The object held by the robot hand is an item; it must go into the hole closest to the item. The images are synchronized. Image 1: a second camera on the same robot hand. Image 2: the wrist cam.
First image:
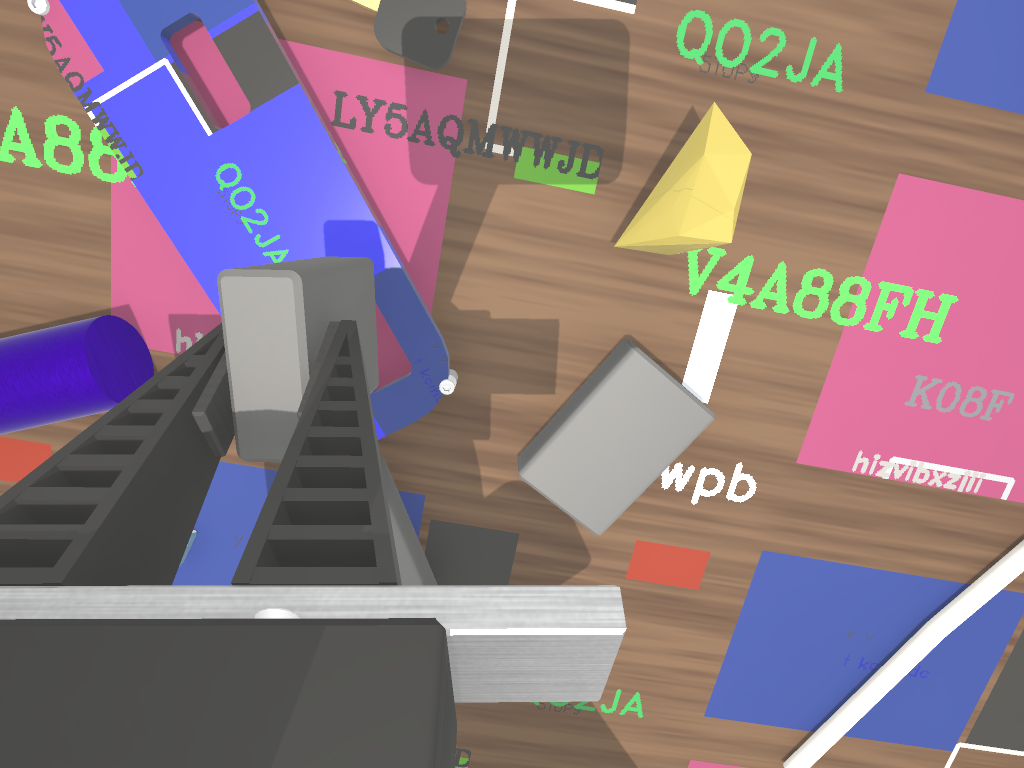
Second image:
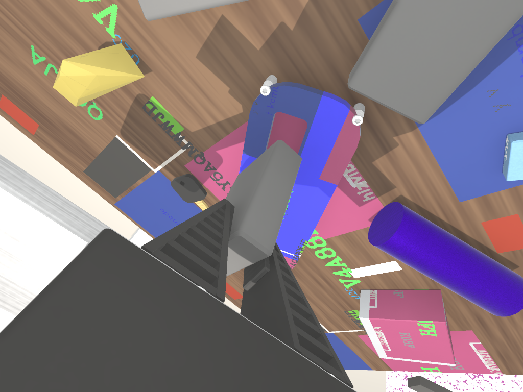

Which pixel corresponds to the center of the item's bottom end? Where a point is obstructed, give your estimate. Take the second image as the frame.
(268, 167)
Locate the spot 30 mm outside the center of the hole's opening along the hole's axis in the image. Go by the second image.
(266, 184)
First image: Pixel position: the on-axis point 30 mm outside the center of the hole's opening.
(330, 353)
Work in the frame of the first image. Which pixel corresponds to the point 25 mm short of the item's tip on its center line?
(320, 340)
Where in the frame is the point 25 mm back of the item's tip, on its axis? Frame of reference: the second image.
(252, 202)
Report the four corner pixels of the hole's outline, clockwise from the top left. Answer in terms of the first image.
(300, 286), (350, 259), (415, 372), (367, 396)
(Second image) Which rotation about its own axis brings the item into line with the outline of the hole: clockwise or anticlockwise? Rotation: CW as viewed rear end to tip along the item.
Anticlockwise
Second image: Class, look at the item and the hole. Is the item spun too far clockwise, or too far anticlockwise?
clockwise
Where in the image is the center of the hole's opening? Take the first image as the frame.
(359, 330)
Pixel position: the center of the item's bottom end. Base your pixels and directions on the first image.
(350, 324)
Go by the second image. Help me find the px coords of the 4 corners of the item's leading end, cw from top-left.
(239, 175), (280, 139), (300, 157), (257, 189)
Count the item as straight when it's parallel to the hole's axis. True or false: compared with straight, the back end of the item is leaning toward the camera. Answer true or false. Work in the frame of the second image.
false
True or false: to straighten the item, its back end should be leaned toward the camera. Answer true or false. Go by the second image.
true
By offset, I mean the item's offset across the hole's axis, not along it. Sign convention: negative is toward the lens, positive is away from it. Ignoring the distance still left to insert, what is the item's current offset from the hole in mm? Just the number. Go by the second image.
3.7
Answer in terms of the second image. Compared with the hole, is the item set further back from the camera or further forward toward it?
Further back
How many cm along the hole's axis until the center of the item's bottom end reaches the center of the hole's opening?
1.43 cm
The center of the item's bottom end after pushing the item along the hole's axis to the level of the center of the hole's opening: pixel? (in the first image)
(362, 315)
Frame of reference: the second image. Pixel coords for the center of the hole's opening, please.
(282, 147)
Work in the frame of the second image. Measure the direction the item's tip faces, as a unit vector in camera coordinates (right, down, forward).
[0.28, -0.68, 0.68]
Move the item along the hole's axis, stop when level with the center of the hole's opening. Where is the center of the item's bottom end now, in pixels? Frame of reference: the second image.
(275, 151)
